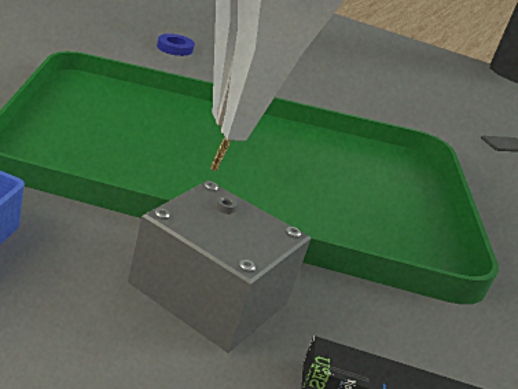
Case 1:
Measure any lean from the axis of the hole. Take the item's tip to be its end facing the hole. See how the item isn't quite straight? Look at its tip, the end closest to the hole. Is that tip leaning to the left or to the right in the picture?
Left
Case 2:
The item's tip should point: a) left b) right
b
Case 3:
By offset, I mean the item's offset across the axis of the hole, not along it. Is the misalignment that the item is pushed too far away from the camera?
No
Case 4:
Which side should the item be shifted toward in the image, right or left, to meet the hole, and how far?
Right, 8.5 mm
